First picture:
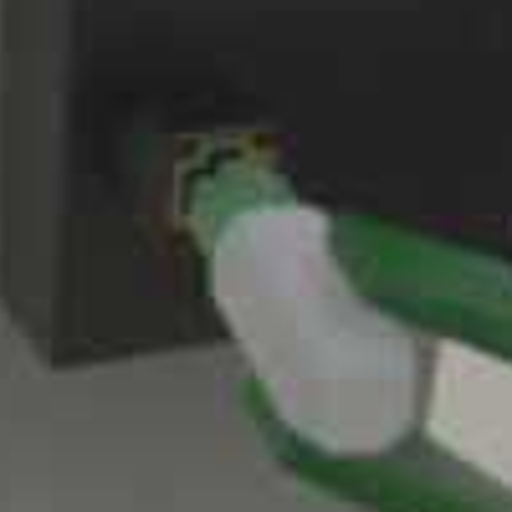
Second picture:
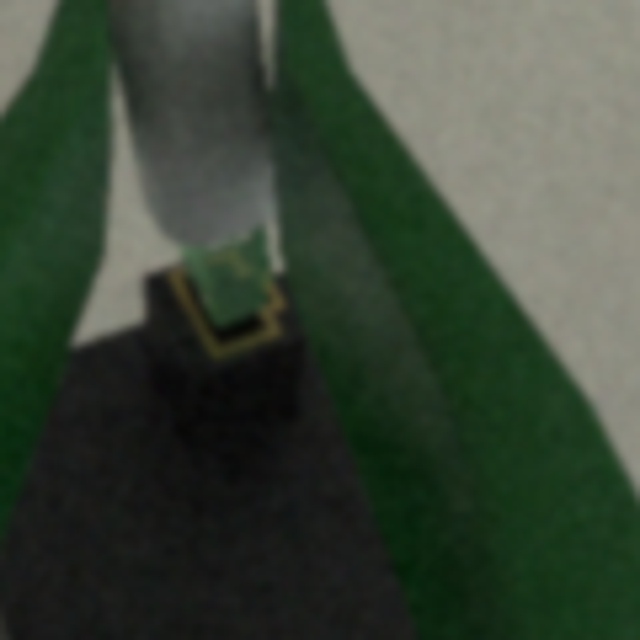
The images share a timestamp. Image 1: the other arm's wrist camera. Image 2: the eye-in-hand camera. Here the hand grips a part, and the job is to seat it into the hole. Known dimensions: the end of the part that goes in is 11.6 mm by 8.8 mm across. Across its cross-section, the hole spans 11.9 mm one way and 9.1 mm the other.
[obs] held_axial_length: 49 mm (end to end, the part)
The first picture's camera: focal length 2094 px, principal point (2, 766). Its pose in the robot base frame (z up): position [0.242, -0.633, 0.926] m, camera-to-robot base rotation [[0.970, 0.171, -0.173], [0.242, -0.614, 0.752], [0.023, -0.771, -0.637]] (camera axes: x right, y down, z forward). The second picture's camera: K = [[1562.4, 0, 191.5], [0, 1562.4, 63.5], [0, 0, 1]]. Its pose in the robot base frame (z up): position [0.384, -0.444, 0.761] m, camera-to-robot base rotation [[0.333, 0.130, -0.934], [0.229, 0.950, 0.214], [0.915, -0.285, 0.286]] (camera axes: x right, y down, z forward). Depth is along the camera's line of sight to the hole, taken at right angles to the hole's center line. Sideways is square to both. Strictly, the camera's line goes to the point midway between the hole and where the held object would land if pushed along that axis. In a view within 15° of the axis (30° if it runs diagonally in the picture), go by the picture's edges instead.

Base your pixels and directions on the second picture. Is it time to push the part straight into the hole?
Not yet. Swing the part's tail end 7 degrees to the right and 5 degrees toward the viewer, pivoting on its tip. Then push it straight in.
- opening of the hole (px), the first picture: (221, 188)
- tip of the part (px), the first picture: (233, 199)
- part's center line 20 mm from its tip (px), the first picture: (282, 278)
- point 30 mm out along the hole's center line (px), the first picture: (327, 289)
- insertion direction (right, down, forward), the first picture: [-0.35, -0.60, 0.72]
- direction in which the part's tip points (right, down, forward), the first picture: [-0.23, -0.68, 0.70]
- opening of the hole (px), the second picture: (223, 302)
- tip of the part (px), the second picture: (224, 285)
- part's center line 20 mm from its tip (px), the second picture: (205, 166)
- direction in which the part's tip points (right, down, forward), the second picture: [0.12, 0.76, 0.64]
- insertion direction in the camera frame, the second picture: [0.00, 0.71, 0.71]
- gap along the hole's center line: 3 mm
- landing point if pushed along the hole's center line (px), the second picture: (223, 302)
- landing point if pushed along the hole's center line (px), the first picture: (221, 188)

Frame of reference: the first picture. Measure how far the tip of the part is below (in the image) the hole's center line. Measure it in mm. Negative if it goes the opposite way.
0
